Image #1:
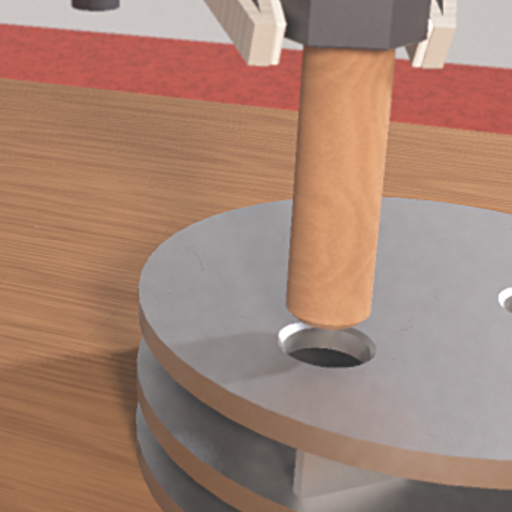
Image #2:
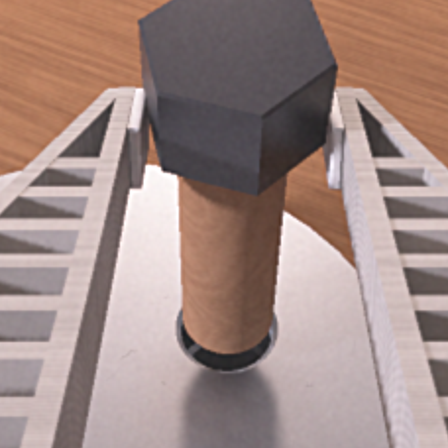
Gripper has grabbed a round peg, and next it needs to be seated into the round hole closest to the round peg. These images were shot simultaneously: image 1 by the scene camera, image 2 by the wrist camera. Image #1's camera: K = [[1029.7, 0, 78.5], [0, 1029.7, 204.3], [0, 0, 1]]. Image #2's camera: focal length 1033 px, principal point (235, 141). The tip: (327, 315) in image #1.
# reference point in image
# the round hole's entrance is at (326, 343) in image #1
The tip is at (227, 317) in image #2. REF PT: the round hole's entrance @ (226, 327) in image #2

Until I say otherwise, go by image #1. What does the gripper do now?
Swing the round peg's upper end 2° to the near side, pivoting on its tip. Move the round peg 1 mm right and 1 mm to the near side. Then guide it straight in.
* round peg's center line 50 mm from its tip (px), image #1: (344, 97)
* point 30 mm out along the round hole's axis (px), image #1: (338, 220)
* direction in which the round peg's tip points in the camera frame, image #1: [0.00, 0.95, 0.32]
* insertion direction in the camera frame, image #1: [0.00, 0.93, 0.36]
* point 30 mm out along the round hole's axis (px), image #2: (229, 243)
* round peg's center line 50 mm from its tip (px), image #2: (232, 169)
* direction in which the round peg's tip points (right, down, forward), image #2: [-0.02, 0.63, 0.78]
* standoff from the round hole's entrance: 6 mm
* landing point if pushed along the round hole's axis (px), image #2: (227, 333)
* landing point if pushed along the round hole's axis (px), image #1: (324, 340)
